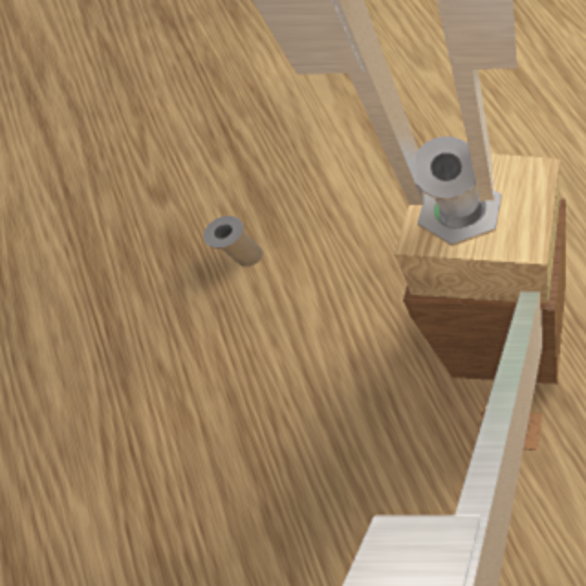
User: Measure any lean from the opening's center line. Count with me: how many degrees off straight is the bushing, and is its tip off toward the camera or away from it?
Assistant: 21 degrees, away from the camera.
